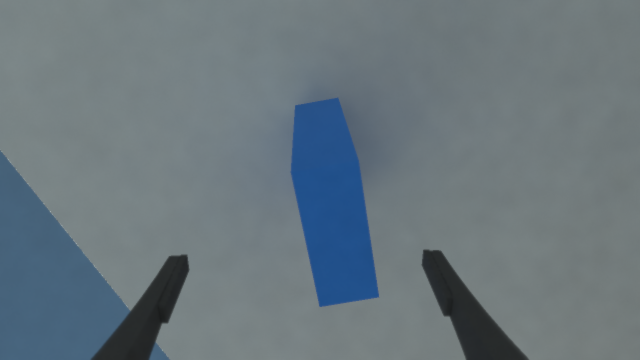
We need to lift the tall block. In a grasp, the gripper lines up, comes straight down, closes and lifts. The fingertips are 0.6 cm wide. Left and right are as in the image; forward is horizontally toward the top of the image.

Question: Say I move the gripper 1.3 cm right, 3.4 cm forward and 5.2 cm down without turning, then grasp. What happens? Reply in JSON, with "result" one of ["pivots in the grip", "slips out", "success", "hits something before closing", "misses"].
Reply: {"result": "misses"}

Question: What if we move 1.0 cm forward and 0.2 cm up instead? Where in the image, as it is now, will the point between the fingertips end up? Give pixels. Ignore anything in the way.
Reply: (306, 237)

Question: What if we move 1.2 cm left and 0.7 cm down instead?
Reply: (273, 248)
